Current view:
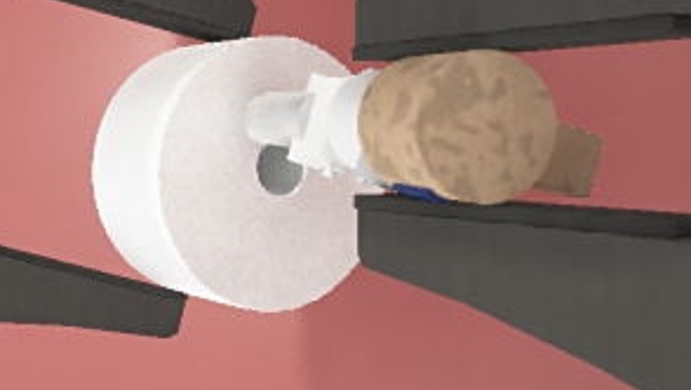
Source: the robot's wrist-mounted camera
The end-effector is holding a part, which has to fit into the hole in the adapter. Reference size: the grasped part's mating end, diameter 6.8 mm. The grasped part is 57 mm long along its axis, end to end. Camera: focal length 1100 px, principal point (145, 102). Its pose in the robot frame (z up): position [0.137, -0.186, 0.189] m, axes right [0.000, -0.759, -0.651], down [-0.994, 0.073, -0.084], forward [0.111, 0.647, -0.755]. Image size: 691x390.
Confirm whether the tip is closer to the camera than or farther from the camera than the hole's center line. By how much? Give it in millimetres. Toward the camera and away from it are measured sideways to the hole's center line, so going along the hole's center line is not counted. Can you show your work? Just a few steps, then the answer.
Tip at (265, 118), hole at (281, 167)
Gap along the axis ≈ 2.1 mm
Pushed straight in, it lands at (257, 118)
Its miss has a component of 25.6 px closer to the camera
Scale that way ≈ 6.12 px/mm
Offset = 25.6 / 6.12 = 4.2 mm
Final answer: Closer, 4.2 mm
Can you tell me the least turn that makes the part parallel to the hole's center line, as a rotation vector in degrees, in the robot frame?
[15, 0, 2]
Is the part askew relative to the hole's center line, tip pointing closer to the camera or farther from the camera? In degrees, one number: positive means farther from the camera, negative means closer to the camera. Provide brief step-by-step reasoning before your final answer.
Tip at (265, 118)
50 mm back along its center line: (449, 125)
If it were straight, that would be at (569, 113)
The difference has a component of 105.0 px closer to the camera
At about 8.02 px/mm, that's 105.0 / 8.02 = 13.1 mm
Its rear end leans asin(13.1 / 50) = 15° that way, so its tip points farther from the camera
Final answer: +15
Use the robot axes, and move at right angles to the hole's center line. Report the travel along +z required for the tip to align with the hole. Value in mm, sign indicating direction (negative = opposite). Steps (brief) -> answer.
Move down in the image ≈ 6.6 mm, along [-1.00, 0.06, -0.05]
Move farther from the camera ≈ 4.2 mm, along [0.02, -0.37, -0.93]
z: 6.6 × -0.05 + 4.2 × -0.93 = -4.2 mm
Final answer: -4.2
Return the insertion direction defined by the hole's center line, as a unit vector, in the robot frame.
[0.08, 0.93, -0.36]
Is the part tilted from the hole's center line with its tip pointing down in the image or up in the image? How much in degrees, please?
Up, 2°
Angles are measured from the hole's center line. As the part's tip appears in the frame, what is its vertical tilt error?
Tip tilted up
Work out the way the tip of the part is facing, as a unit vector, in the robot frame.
[0.11, 0.80, -0.59]
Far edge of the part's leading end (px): (287, 119)
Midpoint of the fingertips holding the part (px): (376, 127)
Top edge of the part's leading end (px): (266, 96)
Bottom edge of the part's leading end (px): (265, 141)
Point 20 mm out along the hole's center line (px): (377, 172)
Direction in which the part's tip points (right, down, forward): [-0.22, 0.00, 0.98]
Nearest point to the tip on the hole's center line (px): (291, 168)
